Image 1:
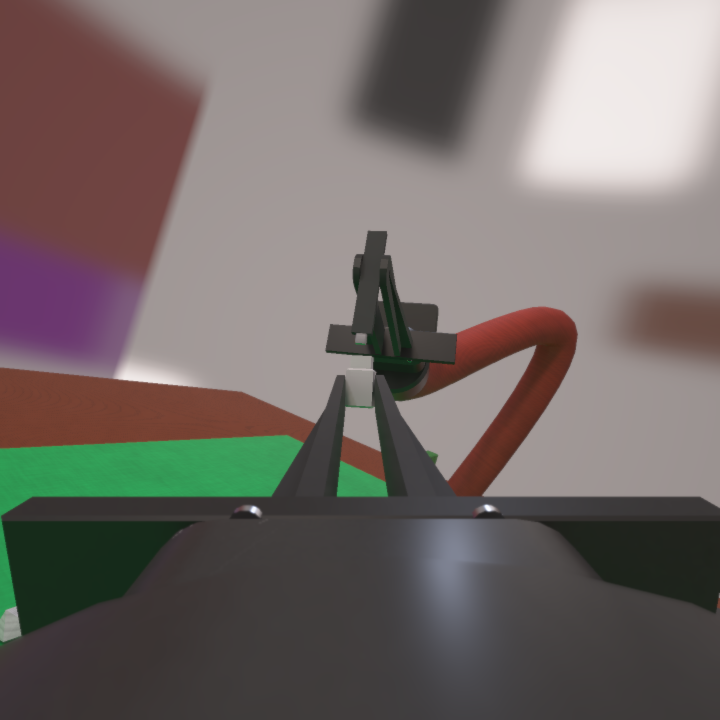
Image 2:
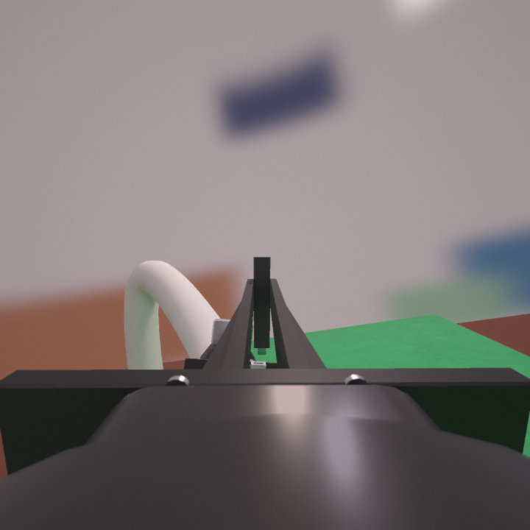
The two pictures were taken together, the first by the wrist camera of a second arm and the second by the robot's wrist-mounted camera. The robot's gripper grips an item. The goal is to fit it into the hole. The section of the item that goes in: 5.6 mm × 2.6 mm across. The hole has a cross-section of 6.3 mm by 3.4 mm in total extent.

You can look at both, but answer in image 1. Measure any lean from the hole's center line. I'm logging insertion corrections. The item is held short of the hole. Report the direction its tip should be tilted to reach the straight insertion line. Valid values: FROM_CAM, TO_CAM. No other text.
FROM_CAM

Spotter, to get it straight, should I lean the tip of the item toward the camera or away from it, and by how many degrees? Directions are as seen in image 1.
Away from the camera, 9°

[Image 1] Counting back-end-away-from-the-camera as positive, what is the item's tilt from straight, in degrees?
9 degrees

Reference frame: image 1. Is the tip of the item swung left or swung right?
It's swung left.

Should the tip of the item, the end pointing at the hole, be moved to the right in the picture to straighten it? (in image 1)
Yes

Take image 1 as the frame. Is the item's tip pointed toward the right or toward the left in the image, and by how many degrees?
Toward the left, 5°

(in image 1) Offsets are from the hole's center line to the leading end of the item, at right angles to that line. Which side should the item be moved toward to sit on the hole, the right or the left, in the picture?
right

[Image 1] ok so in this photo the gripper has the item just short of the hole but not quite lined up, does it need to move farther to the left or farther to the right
farther to the right

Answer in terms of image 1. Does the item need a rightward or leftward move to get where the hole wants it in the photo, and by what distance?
Rightward, 1.4 mm
